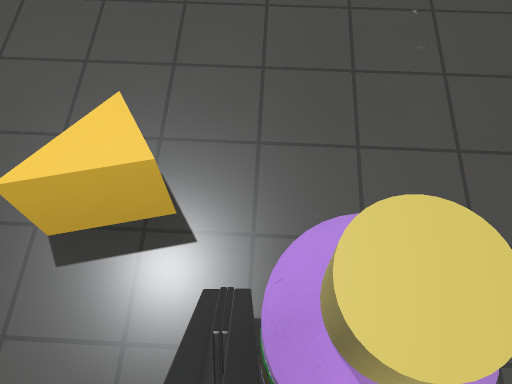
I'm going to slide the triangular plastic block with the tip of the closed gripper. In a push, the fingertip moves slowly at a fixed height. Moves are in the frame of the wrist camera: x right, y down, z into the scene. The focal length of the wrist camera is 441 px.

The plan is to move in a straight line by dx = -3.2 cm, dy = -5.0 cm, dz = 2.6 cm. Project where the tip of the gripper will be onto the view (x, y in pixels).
(152, 166)

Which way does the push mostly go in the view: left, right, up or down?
up

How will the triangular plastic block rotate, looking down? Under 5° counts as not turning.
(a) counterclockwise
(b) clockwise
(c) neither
a

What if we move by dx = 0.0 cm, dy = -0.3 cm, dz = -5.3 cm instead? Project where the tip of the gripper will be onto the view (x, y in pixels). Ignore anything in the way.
(212, 361)

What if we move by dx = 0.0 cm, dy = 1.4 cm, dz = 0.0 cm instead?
(227, 350)

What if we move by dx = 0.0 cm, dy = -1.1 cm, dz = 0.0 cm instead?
(227, 278)

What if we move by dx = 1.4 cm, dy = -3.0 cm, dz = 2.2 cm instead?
(266, 216)

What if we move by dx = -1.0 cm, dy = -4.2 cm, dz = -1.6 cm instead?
(190, 184)
